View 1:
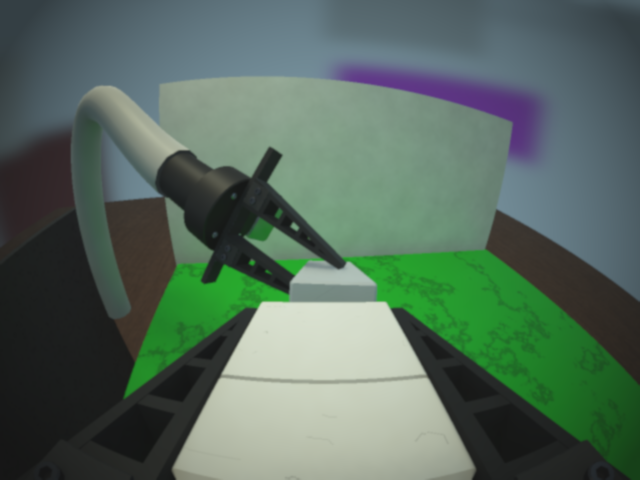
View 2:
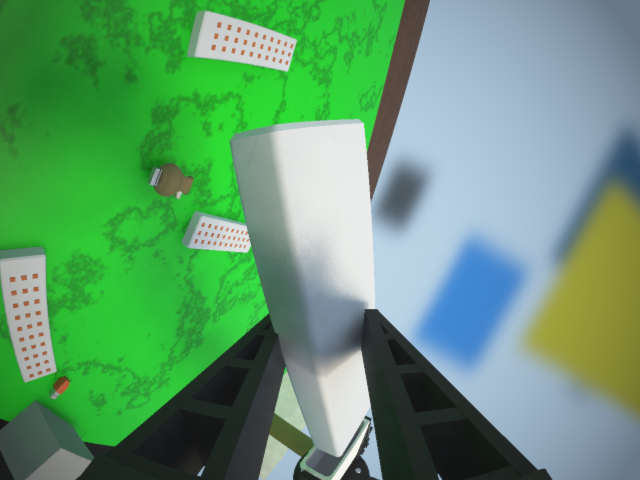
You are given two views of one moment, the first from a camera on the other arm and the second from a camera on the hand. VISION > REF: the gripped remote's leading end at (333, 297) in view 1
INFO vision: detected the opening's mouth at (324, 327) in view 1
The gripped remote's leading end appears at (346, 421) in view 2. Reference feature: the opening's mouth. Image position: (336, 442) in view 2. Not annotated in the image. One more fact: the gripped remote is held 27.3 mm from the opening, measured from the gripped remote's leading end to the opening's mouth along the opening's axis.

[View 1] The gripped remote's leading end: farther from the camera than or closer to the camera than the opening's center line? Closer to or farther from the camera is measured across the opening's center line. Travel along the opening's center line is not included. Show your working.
View 1: tip at (333, 297), opening at (324, 327)
View 2: tip at (346, 421), opening at (336, 442)
Let g be the gap along the axis, d the offset away from view 1's camera, and s the offset to the right in view 1
s ≈ 4.5 mm
In view 1 it looks 14.0 mm out along the axis: 0.46 g - 0.89 d + 0.04 s = 14.0
In view 2 it looks 12.3 mm out along the axis: 0.33 g + 0.4 d + 0.85 s = 12.3
Solving: g = 27.4 mm, d = -1.4 mm
Answer: closer

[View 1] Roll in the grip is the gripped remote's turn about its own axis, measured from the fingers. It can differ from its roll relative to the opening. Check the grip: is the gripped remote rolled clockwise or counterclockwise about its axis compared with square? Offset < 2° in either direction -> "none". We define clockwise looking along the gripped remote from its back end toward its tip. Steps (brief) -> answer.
Across its tip, its midline runs from (292, 295) to (374, 298)
Square in the fingers, that would run from (297, 276) to (368, 317)
So it's rolled about 29° clockwise
Answer: clockwise

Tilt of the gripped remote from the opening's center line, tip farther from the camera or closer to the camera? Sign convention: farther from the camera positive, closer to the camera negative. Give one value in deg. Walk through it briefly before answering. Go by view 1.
Tip at (333, 297)
50 mm back along its center line: (331, 281)
If it were straight, that would be at (330, 269)
The difference has a component of 12.0 px farther from the camera
At about 1.47 px/mm, that's 12.0 / 1.47 = 8.2 mm
Its back end leans asin(8.2 / 50) = 9° that way, so its tip points closer to the camera
Answer: -9
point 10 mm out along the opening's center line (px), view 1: (324, 316)
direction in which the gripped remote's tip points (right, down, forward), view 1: [0.00, 0.03, -1.00]
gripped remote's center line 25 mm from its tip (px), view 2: (343, 395)
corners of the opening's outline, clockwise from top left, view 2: (342, 410), (366, 421), (328, 478), (303, 463)
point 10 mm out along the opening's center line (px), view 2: (337, 437)
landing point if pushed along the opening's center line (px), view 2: (342, 438)
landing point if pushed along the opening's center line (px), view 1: (335, 323)

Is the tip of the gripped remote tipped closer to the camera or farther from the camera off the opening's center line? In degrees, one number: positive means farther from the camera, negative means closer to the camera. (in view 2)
-4

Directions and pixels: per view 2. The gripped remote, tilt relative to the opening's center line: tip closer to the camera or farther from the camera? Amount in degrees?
4° closer
